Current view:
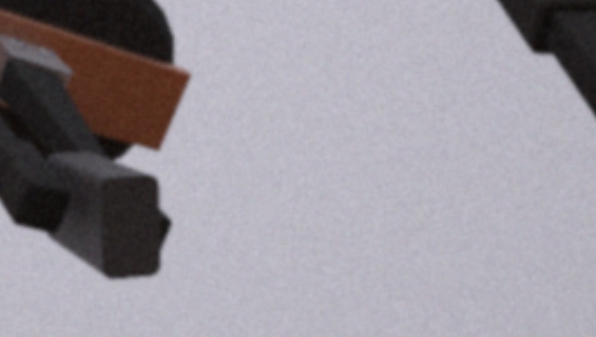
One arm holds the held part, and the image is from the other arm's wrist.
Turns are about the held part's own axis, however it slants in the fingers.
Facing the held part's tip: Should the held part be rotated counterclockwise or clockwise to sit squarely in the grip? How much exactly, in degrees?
18° clockwise
